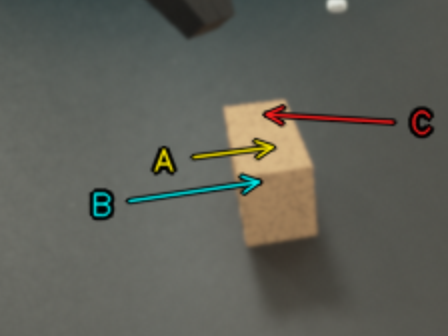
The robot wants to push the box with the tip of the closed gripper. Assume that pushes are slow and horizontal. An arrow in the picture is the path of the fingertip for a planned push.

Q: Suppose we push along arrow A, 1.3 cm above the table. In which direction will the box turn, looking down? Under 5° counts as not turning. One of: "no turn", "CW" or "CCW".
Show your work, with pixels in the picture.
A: The push goes from [193, 157] to [272, 147].
In the picture, it goes mostly right.
The center of mass is at [267, 166].
The push's line passes above the center of mass.
Pushing right, above the center of mass, turns it clockwise.
Answer: CW
